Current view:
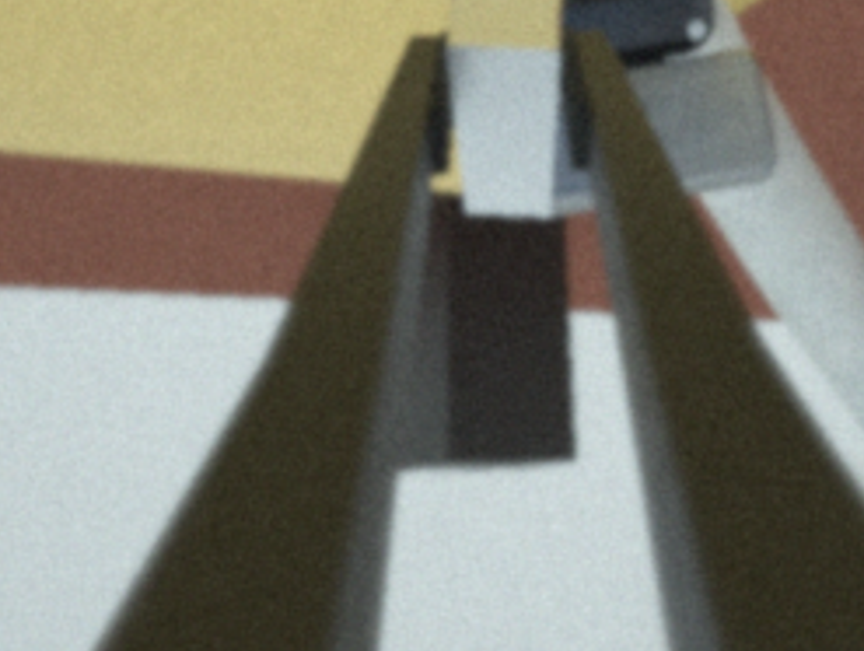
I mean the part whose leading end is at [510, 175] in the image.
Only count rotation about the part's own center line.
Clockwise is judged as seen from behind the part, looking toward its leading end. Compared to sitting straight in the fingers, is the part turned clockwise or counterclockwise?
Clockwise
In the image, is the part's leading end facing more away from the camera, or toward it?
Away
